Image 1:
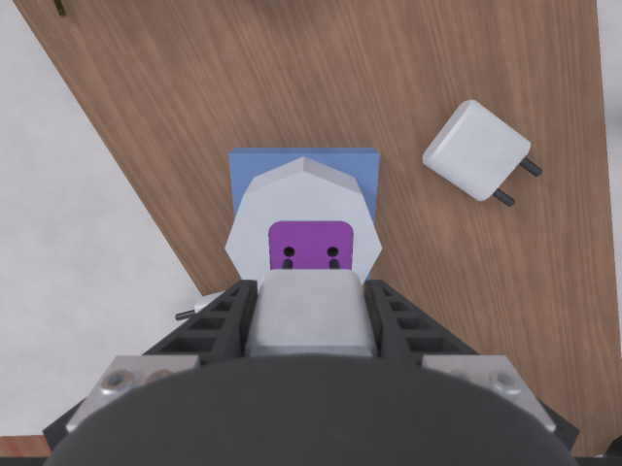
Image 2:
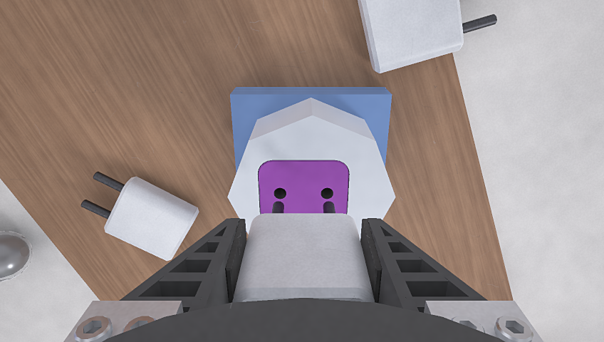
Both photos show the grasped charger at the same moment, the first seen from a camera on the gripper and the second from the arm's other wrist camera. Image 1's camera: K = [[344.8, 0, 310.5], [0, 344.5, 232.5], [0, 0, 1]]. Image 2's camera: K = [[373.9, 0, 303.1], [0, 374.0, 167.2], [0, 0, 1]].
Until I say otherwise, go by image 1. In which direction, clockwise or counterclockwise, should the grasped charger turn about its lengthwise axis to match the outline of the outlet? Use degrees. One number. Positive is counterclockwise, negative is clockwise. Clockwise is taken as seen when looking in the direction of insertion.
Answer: 0.0

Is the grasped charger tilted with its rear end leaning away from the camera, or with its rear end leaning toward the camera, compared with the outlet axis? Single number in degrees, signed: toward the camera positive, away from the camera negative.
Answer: 0.0

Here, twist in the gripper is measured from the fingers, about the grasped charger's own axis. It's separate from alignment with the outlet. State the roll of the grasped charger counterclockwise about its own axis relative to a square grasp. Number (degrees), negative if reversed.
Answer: 0.0

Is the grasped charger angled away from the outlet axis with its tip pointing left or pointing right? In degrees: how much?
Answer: 0.0°

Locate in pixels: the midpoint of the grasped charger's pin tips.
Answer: (311, 262)

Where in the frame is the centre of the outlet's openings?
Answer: (311, 251)

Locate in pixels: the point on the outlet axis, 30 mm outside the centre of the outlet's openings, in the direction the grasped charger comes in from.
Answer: (311, 289)

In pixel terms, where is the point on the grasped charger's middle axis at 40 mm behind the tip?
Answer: (311, 326)

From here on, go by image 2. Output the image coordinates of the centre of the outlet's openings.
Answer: (303, 193)

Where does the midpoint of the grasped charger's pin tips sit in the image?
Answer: (303, 205)

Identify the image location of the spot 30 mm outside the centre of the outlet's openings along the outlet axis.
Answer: (303, 235)

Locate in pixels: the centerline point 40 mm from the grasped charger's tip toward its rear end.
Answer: (303, 275)

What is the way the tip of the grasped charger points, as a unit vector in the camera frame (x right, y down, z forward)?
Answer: [0.00, -0.40, 0.92]

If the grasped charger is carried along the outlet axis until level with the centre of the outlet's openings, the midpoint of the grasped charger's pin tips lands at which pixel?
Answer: (303, 193)

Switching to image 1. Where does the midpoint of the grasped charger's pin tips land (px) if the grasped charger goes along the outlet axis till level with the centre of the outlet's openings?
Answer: (311, 251)
